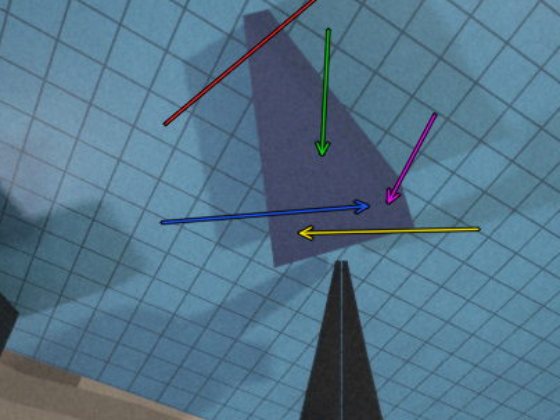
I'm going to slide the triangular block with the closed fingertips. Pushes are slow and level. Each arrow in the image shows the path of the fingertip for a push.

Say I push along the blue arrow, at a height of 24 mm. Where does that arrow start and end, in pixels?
From (162, 222) to (367, 206)

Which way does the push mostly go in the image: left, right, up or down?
right

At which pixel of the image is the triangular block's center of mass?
(318, 159)

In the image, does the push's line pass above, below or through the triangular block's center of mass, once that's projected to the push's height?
Below it

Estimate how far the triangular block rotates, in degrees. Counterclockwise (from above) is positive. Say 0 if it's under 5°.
49
